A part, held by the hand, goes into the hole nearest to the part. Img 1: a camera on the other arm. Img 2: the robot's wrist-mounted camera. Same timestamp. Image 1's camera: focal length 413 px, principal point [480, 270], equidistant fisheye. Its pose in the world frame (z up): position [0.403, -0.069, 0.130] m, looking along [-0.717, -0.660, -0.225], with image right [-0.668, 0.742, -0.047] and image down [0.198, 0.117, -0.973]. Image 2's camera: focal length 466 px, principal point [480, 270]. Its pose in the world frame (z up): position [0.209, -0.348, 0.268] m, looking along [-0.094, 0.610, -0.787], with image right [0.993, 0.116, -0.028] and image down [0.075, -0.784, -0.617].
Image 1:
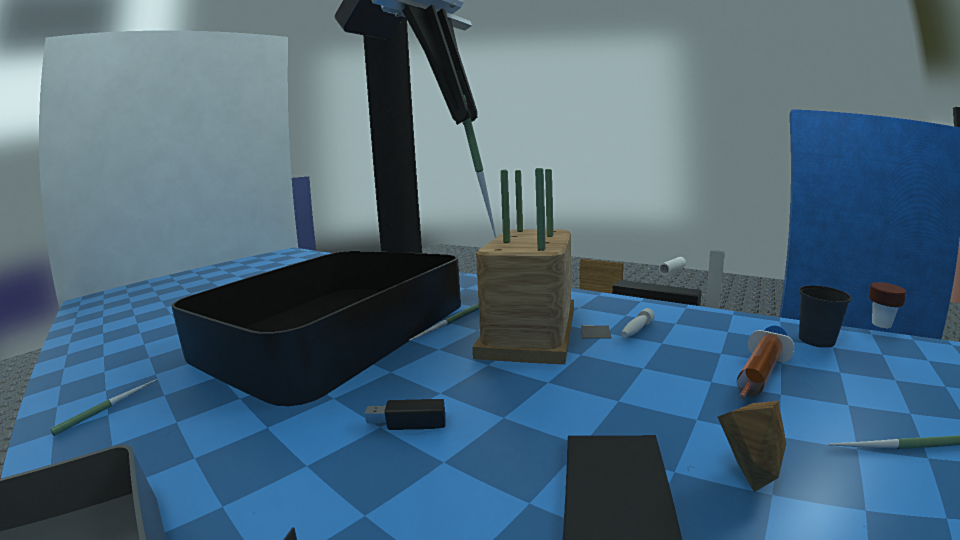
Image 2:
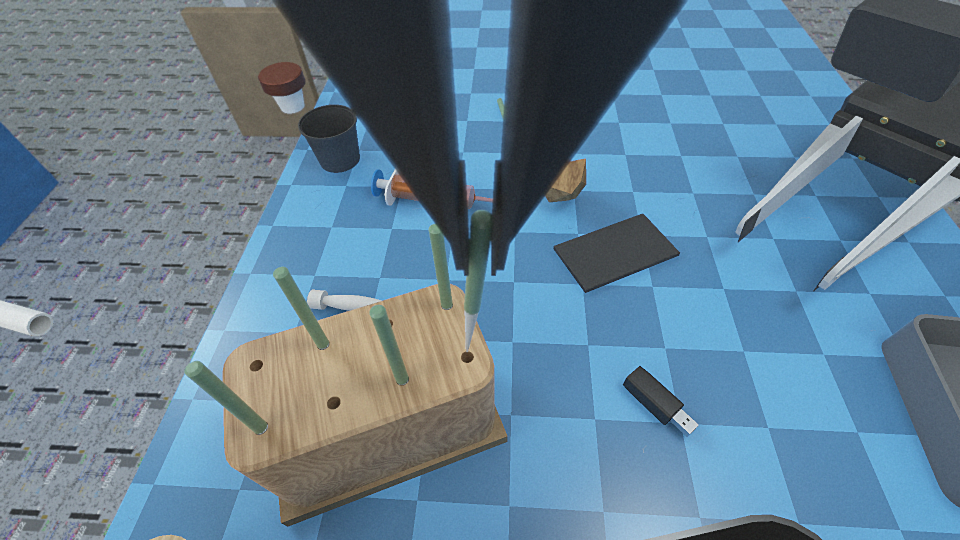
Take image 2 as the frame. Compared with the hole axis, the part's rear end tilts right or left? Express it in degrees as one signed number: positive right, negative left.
4
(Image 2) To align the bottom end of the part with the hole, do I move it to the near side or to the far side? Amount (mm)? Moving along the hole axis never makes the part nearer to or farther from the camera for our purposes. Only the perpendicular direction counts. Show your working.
Image 2: leading end at [467, 351], hole at [467, 357]
Image 1: leading end at [495, 238], hole at [498, 249]
Let g be the gap along the axis, d the offset away from image 2's camera, and s the offset to the right in image 2
s ≈ 0.1 mm
In image 2 it looks 2.6 mm out along the axis: 0.46 g + 0.89 d = 2.6
In image 1 it looks 8.2 mm out along the axis: 0.98 g - 0.08 d - 0.16 s = 8.2
Solving: g = 8.3 mm, d = -1.4 mm
So: Far side, 1.4 mm
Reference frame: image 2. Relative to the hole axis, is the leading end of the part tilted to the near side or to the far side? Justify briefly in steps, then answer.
If it were straight, the part would be seen about 28° from end-on
It's seen about 18° from end-on
Its rear end leans 28 - 18 = 10° to the near side, so its leading end points to the far side
So: Far side
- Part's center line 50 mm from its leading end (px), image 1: [478, 167]
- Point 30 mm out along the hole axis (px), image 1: [496, 206]
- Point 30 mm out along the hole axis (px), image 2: [463, 322]
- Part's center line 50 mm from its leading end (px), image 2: [472, 304]
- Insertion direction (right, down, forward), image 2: [0.03, 0.62, 0.79]
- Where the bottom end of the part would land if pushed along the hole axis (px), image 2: [467, 359]
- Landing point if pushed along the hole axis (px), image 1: [496, 249]
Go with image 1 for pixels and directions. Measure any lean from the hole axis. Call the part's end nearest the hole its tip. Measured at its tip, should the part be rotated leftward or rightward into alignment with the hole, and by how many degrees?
Leftward, 11°
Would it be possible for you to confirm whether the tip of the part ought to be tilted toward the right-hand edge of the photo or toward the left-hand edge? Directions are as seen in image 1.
It ought to be tilted toward the left-hand edge.
